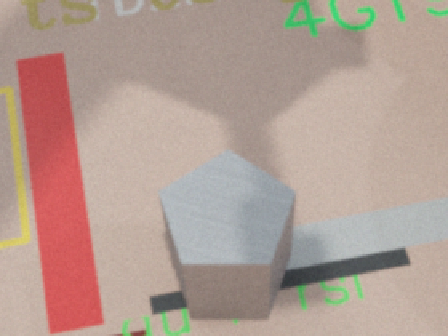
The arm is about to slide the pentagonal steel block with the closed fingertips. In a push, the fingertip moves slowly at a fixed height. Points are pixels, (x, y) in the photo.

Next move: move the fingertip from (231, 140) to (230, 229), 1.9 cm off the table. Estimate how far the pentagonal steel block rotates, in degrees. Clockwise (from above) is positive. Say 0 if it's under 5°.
0
